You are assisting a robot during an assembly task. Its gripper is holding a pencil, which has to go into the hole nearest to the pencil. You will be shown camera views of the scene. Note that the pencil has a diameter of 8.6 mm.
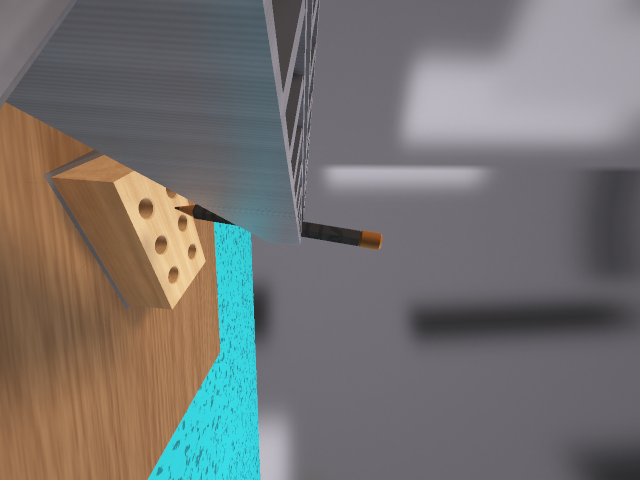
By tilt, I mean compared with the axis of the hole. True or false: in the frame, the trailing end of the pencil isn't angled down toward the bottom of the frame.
False
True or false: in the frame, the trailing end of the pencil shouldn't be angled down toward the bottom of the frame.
True
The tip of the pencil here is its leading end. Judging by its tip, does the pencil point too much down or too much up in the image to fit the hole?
up
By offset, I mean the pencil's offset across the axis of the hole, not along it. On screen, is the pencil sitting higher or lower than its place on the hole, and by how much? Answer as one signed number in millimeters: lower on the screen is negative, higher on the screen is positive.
+2 mm
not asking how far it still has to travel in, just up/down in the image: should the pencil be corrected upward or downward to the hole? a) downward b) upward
a
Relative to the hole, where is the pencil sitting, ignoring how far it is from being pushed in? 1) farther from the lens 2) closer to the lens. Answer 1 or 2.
2
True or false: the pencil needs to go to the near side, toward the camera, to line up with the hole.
False
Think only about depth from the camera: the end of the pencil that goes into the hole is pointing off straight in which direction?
Away from the camera
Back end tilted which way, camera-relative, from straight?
Toward the camera.
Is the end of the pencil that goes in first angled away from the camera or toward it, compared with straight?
away
